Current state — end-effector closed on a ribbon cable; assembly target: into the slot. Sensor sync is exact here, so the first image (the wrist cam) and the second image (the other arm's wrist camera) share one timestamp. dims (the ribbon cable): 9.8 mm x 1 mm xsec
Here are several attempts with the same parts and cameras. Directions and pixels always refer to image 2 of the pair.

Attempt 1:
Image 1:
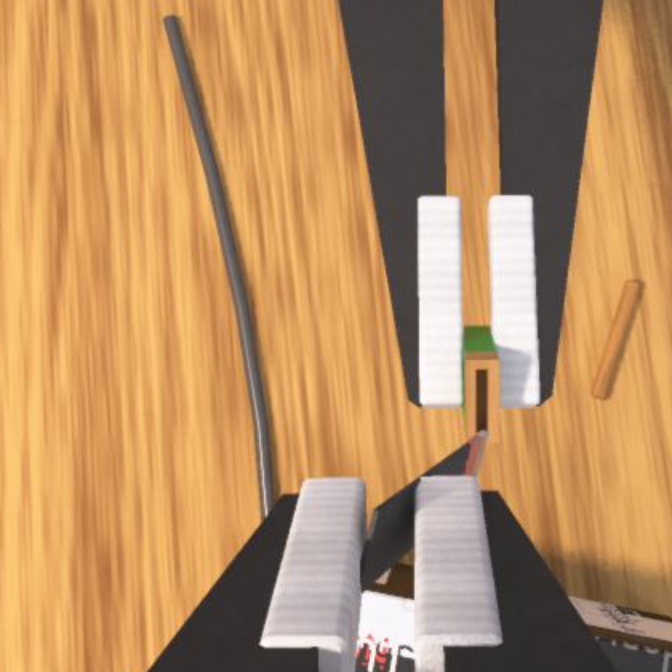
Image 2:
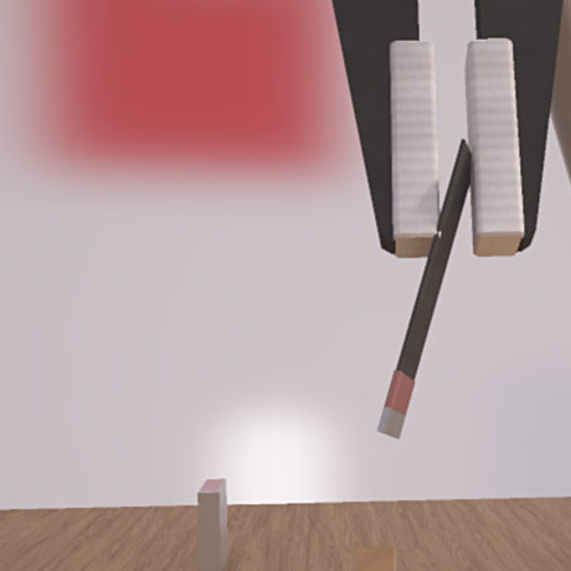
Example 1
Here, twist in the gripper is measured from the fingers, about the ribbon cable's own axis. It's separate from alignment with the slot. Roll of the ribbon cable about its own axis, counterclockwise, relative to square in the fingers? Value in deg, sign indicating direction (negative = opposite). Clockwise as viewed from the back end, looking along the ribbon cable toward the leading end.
-16

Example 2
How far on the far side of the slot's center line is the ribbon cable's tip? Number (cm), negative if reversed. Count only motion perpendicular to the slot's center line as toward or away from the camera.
0.33

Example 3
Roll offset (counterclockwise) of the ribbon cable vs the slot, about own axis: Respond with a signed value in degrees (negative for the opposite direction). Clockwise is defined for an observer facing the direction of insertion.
-14

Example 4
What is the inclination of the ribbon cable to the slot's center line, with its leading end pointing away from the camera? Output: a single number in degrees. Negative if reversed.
10

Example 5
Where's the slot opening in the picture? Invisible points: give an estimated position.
(377, 550)

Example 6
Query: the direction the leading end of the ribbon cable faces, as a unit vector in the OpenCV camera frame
[-0.27, 0.96, -0.10]

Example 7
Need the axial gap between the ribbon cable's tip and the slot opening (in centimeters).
1.84 cm

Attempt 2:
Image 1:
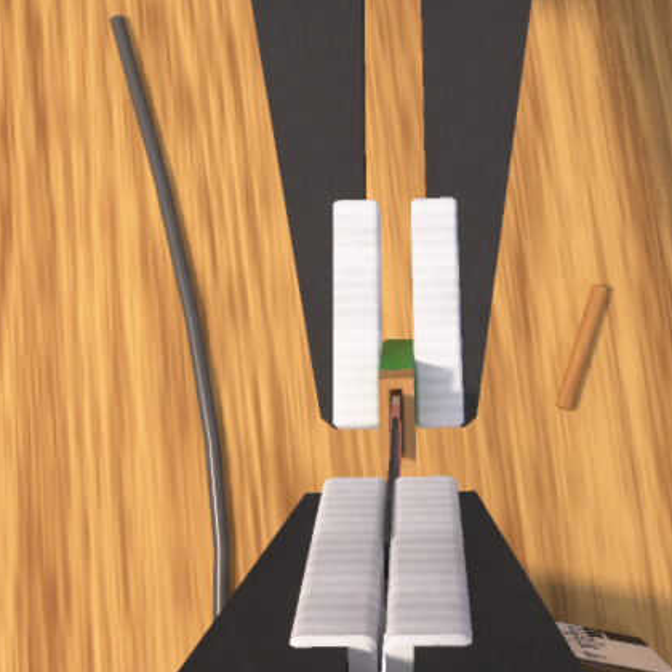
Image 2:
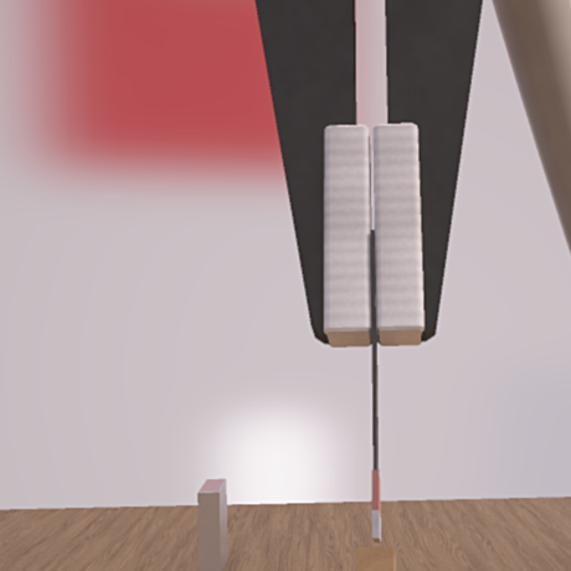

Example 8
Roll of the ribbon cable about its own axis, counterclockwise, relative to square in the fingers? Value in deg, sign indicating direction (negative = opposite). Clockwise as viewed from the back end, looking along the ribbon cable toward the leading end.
0

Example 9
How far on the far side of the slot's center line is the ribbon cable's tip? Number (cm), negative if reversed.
0.00

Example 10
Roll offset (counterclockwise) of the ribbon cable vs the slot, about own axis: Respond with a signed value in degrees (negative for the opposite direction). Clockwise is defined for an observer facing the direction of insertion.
0

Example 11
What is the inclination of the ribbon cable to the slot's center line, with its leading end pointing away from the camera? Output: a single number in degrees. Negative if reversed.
0

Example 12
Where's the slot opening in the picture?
(377, 550)

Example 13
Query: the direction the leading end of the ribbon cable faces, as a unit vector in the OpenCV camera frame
[0.01, 0.96, -0.27]

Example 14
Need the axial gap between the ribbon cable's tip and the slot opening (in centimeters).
0.15 cm

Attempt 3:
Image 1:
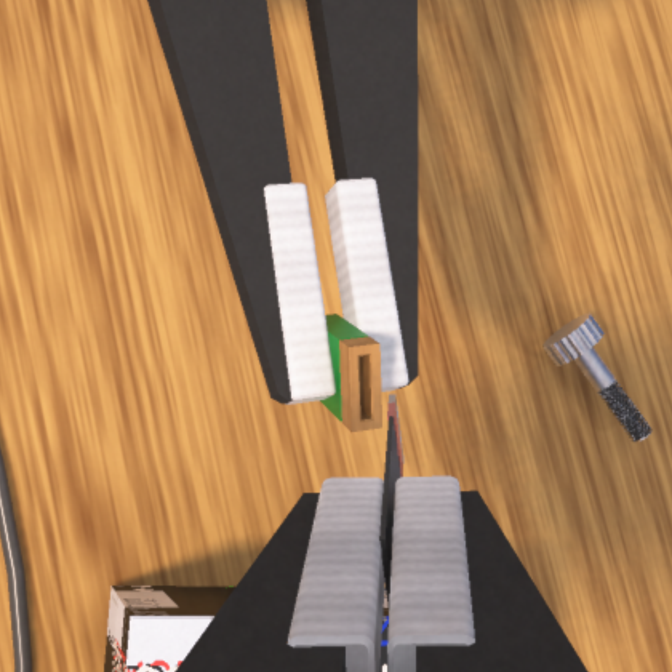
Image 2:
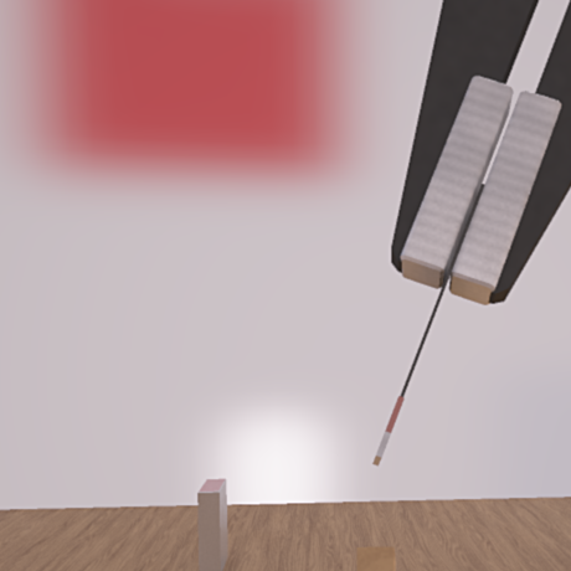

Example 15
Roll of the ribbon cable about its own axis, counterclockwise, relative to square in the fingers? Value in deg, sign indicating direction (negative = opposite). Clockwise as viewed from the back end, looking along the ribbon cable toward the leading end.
6

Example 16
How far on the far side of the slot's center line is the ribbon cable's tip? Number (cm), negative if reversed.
0.19

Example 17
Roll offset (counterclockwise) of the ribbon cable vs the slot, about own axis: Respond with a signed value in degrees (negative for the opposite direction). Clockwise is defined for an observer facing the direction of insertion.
6

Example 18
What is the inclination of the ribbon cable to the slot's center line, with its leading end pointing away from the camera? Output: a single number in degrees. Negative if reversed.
1

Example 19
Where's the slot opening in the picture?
(377, 550)

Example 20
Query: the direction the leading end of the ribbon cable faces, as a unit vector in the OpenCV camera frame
[-0.35, 0.90, -0.25]

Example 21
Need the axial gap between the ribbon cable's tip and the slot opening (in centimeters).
1.40 cm

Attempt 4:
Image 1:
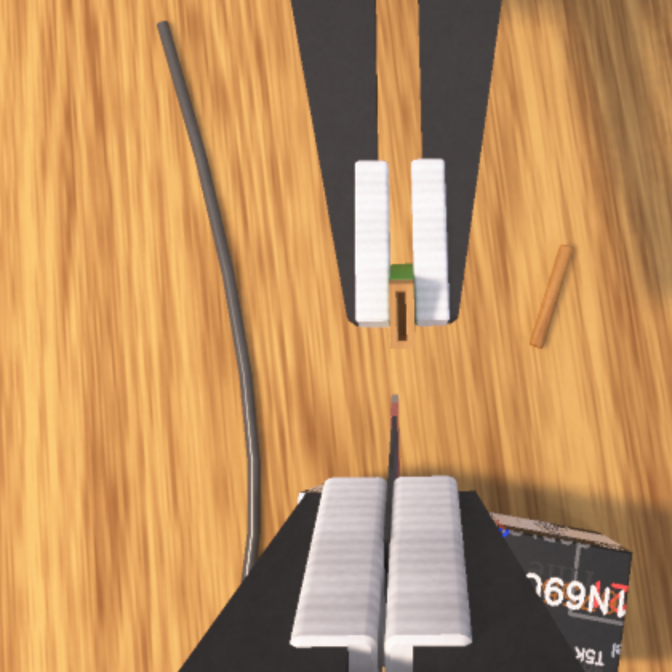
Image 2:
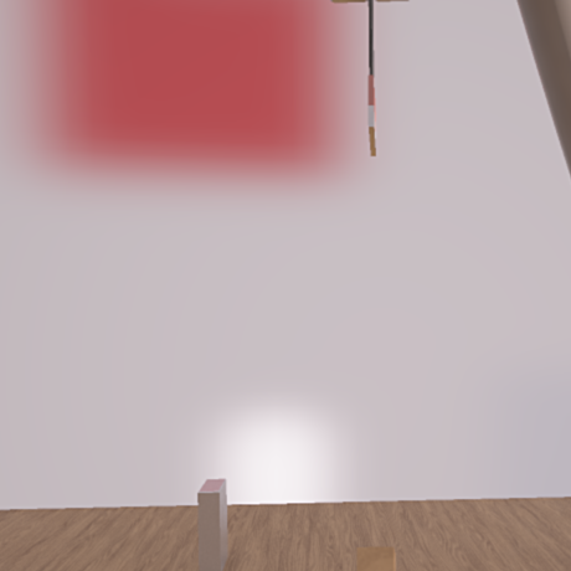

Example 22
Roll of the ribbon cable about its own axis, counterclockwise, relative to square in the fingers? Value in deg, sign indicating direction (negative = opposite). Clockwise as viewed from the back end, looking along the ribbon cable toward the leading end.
0

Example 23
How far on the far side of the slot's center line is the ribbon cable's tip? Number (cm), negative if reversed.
0.00

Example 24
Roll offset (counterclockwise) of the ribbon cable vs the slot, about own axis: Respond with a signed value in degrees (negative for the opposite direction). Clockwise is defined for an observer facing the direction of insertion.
0

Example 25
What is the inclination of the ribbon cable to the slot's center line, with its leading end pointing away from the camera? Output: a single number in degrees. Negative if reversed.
0

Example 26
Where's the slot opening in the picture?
(377, 550)

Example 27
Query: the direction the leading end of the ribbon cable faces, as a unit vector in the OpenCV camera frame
[0.01, 0.96, -0.28]

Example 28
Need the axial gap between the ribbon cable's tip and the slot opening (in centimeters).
6.97 cm
